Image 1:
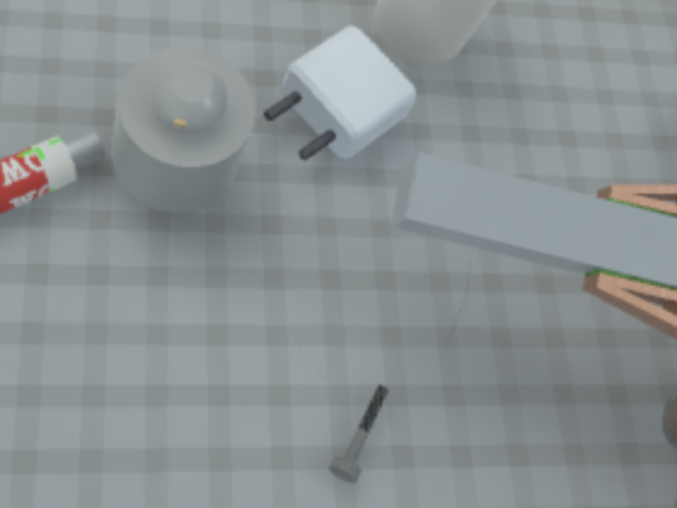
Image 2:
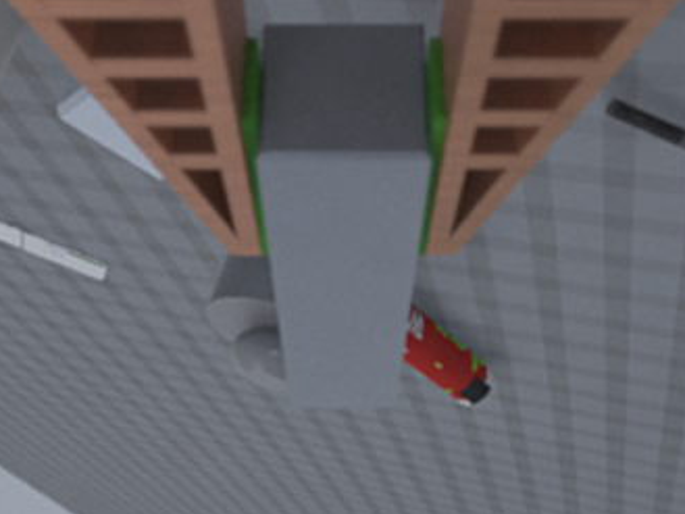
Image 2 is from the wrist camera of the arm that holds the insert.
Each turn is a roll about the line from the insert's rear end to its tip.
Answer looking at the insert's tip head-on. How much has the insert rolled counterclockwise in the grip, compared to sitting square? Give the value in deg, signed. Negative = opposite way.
0.0
